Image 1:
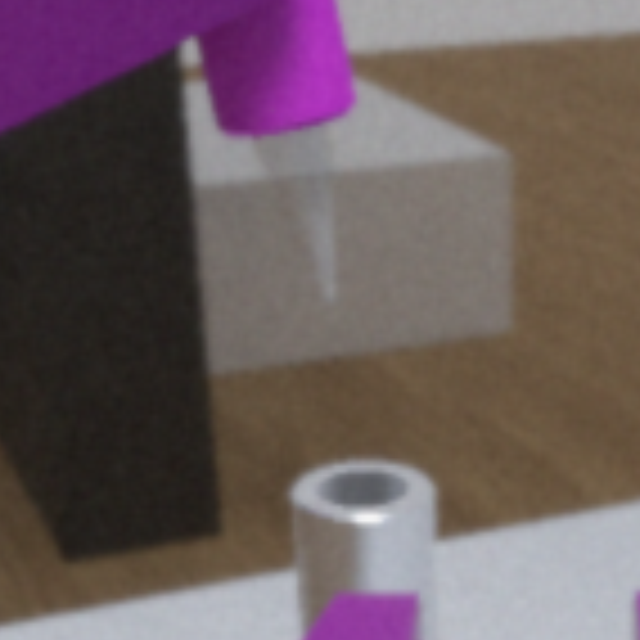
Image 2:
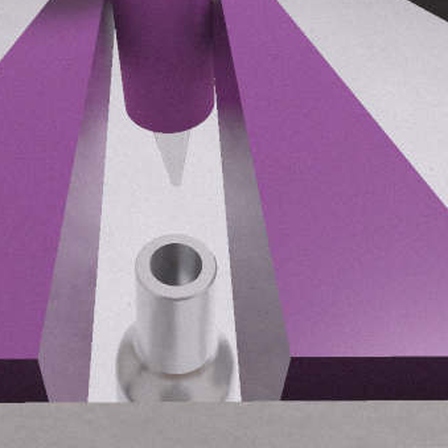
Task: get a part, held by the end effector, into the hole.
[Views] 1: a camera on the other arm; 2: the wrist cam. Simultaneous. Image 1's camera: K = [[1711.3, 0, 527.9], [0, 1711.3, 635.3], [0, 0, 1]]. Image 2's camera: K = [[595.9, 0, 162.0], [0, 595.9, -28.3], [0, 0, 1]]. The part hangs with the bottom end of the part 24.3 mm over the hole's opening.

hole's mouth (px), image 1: (362, 488)
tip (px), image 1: (328, 300)
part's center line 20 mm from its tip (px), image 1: (290, 129)
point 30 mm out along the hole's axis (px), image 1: (353, 252)
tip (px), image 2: (176, 182)
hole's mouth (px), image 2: (175, 263)
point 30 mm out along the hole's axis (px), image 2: (176, 148)
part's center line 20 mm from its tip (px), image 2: (170, 107)
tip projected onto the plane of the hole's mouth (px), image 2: (175, 275)
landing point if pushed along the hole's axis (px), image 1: (337, 489)
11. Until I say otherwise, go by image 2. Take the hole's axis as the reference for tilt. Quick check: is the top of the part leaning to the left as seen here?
Yes.
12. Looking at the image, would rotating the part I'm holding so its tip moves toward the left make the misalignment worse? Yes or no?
No
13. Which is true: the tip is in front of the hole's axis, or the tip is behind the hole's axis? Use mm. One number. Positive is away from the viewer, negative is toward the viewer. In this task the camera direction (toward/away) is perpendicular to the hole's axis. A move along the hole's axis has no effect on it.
-3.1
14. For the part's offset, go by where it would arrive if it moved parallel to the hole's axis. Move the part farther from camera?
Yes
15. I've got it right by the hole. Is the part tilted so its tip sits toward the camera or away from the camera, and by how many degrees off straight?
Tip away from the camera, 10°
